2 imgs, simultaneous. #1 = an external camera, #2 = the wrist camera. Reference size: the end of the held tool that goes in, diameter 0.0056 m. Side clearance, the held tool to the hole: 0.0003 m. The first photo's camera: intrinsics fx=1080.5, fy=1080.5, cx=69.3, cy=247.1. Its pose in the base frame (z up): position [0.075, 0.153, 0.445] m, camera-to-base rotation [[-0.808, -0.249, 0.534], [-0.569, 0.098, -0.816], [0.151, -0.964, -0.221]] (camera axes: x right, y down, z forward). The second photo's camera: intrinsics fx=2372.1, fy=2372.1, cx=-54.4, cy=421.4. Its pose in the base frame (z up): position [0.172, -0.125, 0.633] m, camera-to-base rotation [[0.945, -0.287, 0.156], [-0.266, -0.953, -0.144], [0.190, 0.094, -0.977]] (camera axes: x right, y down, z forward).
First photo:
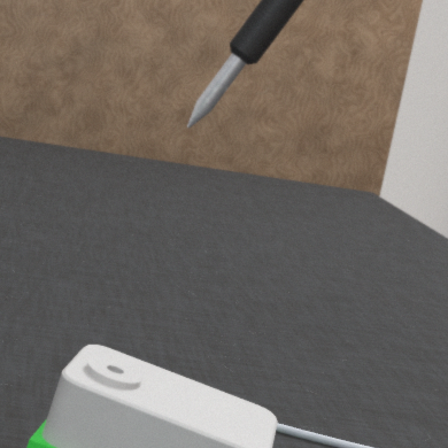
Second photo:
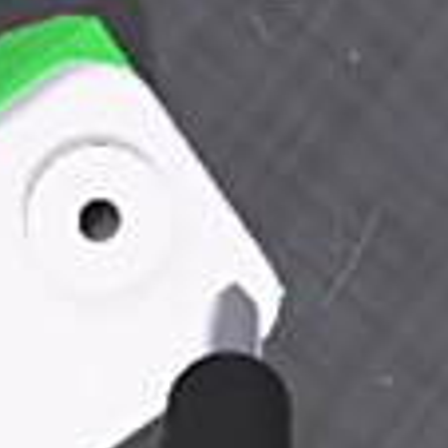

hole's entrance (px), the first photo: (115, 369)
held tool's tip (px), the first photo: (187, 127)
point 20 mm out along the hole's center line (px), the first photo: (133, 315)
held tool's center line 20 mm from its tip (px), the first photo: (226, 76)
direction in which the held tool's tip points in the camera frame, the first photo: [-0.58, 0.79, 0.21]
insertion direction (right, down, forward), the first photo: [-0.29, 0.92, 0.25]
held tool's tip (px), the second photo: (234, 284)
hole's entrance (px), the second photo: (99, 220)
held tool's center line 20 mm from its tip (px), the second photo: (229, 367)
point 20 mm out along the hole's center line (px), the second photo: (121, 236)
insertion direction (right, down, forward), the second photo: [-0.07, -0.18, 0.98]
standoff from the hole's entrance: 85.2 mm
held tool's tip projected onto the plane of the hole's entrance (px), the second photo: (111, 203)
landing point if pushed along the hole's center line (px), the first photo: (107, 367)

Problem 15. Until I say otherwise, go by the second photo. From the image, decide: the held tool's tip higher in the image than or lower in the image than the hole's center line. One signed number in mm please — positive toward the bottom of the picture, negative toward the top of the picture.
-2.2

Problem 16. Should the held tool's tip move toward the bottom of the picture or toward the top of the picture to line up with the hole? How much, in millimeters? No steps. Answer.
2.2 mm down

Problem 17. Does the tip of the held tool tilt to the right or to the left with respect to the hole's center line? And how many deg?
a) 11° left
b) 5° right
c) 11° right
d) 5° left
c

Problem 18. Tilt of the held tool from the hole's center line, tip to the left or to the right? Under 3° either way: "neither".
right

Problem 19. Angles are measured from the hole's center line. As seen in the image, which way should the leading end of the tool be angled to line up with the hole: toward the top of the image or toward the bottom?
bottom

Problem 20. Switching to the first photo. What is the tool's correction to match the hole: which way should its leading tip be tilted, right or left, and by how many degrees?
Right, 18 degrees

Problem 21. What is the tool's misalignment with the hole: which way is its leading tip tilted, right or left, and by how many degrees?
Left, 18 degrees
